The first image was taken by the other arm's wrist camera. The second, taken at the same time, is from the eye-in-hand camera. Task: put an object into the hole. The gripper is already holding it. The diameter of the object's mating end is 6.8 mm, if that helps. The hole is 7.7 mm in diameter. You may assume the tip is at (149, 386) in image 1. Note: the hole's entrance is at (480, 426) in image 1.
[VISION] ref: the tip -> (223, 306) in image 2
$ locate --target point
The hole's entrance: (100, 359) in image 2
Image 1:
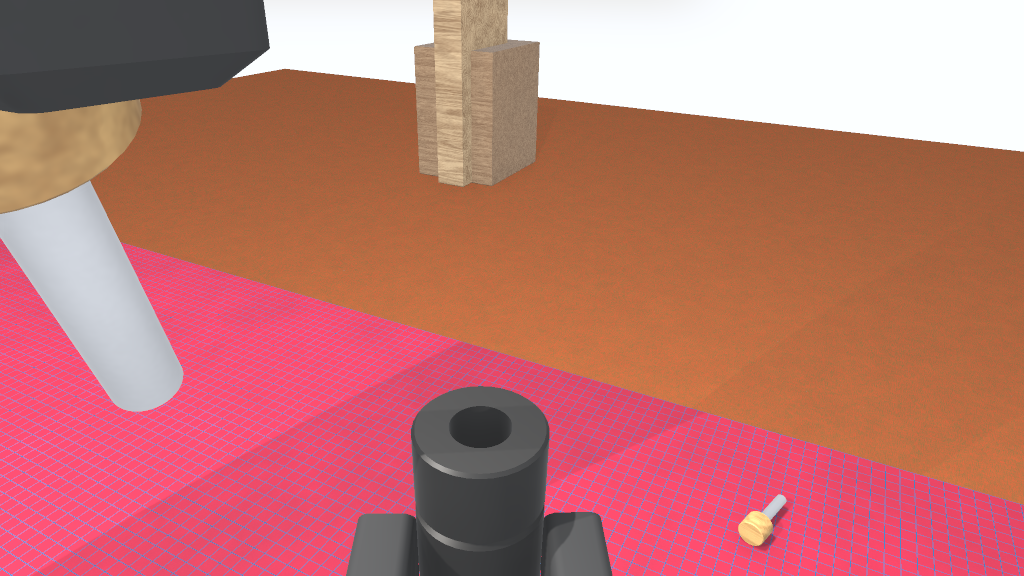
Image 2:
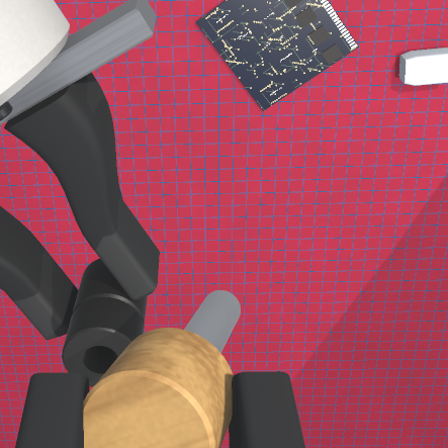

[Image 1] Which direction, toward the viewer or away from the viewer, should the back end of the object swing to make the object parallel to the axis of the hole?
Away
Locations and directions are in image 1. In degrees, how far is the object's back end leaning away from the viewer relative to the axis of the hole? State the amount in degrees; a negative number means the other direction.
-22
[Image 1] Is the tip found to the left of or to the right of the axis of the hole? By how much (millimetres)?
Left, 34.0 mm
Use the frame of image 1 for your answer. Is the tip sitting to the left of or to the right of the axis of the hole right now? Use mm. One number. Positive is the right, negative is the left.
-34.0
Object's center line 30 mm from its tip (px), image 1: (9, 145)
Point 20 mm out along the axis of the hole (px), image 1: (481, 278)
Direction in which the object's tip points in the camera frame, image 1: [-0.10, 0.64, 0.77]
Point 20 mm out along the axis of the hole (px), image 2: (86, 434)
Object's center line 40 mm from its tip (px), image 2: (156, 418)
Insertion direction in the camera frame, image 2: [0.04, -0.43, 0.90]
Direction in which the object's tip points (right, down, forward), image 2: [0.28, -0.14, 0.95]
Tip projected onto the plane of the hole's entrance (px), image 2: (221, 269)
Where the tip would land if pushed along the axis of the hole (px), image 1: (174, 472)
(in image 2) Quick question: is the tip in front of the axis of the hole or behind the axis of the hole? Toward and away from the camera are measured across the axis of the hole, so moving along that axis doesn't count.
In front
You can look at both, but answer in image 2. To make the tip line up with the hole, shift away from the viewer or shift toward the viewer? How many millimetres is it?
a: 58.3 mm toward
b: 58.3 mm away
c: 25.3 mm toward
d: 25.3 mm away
d
